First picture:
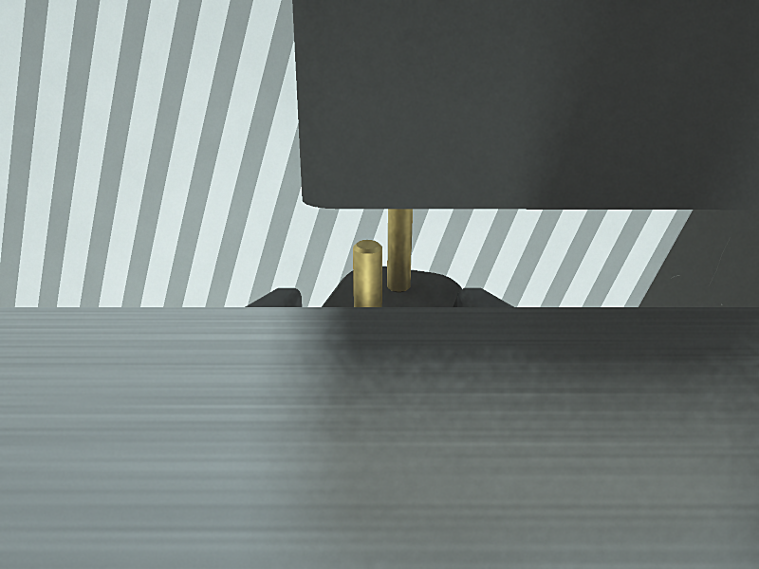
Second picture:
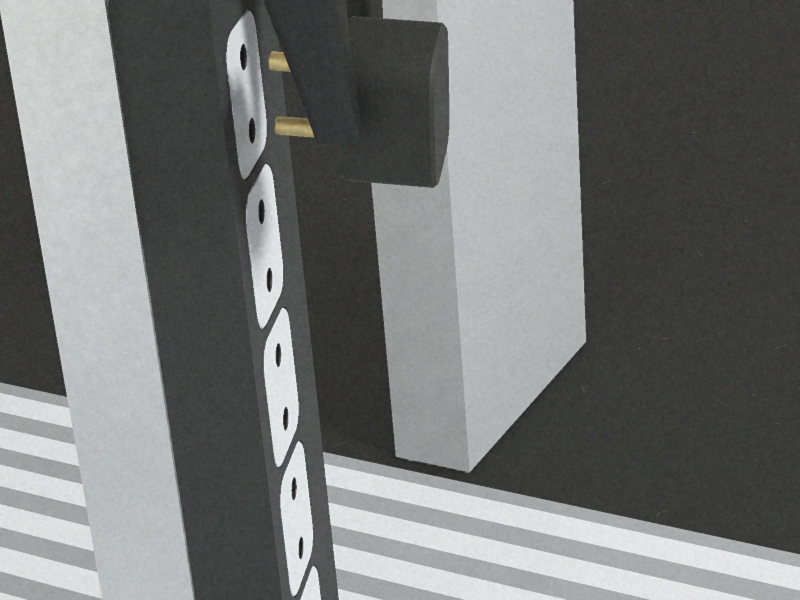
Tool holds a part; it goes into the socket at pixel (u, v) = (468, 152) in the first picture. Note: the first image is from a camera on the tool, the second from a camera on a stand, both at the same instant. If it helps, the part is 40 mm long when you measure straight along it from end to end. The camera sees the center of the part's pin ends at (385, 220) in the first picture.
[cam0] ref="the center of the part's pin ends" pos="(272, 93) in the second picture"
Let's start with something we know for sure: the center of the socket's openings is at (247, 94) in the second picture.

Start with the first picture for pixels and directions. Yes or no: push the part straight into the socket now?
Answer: No. Swing the part's tail end 5° to the near side, pivoting on its tip. Twist it 16° clockwise, as seen from its tail end. Move the part 13.0 mm right and 6.4 mm to the far side. Then slide it straight in.

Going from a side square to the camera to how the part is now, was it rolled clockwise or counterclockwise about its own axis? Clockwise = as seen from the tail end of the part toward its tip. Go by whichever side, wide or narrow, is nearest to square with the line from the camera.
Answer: Counterclockwise

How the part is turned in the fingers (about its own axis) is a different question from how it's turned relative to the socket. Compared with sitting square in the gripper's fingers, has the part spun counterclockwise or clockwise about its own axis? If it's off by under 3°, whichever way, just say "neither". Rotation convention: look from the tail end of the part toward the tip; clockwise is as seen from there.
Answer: Counterclockwise
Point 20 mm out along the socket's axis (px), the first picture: (461, 267)
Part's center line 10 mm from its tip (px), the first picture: (384, 275)
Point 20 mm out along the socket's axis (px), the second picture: (328, 93)
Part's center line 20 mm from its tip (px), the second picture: (356, 99)
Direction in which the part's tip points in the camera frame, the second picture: [-0.99, -0.09, 0.14]
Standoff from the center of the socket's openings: 9.8 mm
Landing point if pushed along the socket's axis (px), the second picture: (232, 93)
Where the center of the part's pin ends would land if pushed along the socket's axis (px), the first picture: (385, 159)
